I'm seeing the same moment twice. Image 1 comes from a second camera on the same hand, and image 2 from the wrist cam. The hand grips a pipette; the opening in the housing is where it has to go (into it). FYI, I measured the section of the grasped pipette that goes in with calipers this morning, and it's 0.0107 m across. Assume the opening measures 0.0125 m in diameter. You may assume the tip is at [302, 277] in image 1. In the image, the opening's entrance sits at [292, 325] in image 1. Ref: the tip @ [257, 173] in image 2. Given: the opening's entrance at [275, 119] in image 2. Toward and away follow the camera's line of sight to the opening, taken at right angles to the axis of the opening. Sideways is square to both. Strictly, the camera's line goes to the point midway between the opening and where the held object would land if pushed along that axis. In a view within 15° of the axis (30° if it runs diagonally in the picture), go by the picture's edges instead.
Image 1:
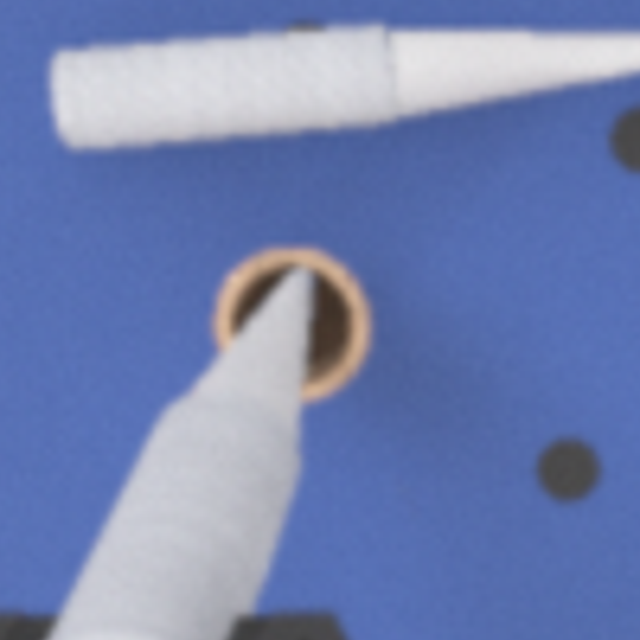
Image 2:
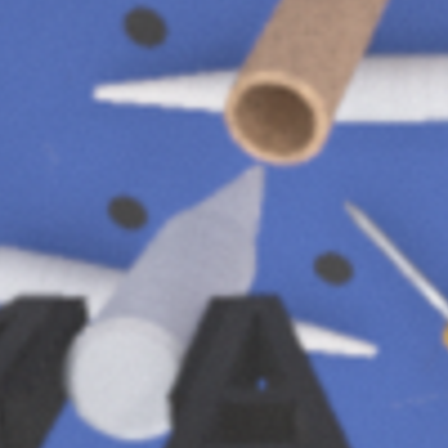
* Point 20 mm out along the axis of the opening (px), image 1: [288, 332]
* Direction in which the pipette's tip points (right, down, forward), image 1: [0.01, -0.48, 0.88]
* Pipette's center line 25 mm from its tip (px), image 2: [230, 217]
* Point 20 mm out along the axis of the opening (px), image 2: [238, 192]
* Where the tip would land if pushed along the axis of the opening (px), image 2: [270, 147]
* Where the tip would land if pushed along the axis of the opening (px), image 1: [303, 276]
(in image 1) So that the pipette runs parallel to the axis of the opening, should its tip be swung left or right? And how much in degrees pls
8 degrees left
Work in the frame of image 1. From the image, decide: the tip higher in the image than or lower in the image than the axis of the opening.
Higher
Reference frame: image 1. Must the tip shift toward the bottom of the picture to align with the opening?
Yes
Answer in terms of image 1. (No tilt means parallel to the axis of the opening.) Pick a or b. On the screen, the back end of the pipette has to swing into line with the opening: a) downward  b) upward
b
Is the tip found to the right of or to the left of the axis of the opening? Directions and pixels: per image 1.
Right
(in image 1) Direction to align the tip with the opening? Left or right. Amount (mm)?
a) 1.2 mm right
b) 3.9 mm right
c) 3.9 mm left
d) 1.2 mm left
d
